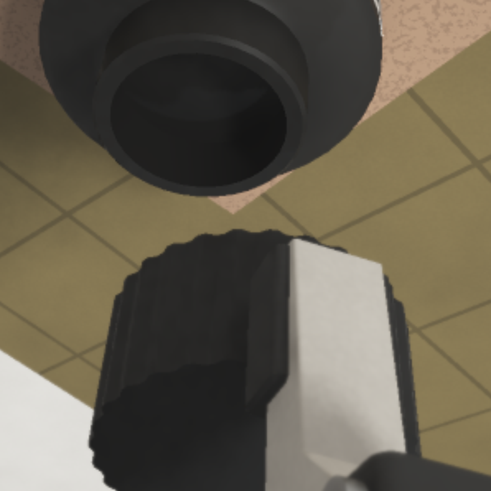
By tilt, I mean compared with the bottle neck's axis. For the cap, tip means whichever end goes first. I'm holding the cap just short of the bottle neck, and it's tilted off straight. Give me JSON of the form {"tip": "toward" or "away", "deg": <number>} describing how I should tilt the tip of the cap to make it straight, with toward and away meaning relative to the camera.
{"tip": "toward", "deg": 4}
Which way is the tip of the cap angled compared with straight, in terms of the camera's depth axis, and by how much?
Away from the camera, 4°
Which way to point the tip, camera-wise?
Toward the camera.
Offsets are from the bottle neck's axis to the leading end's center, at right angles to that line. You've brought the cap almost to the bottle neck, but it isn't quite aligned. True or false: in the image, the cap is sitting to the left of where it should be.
False
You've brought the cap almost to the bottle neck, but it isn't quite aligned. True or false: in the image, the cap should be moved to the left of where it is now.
True
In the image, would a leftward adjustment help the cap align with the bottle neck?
Yes
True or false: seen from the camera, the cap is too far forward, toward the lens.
False
